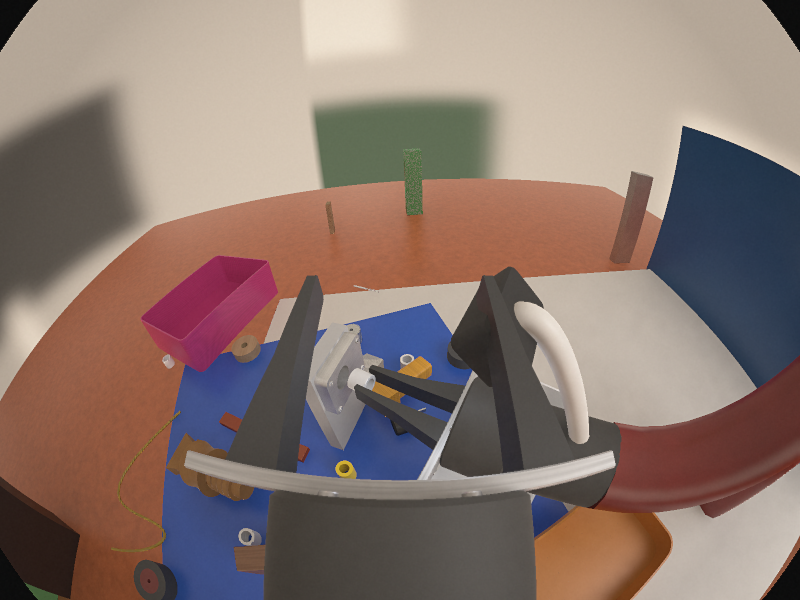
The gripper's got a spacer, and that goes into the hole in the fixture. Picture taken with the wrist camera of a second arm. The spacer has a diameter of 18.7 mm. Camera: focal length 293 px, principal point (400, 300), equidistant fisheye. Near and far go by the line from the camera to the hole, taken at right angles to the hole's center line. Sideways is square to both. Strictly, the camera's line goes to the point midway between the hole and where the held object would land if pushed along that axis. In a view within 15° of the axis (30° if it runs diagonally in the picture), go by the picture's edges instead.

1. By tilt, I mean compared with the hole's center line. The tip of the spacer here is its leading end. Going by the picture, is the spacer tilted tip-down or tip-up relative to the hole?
tip-up

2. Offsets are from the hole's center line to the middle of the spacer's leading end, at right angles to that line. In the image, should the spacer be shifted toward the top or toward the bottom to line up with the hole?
Toward the bottom

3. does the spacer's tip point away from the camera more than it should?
yes

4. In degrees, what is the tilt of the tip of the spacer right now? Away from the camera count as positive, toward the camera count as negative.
+5°
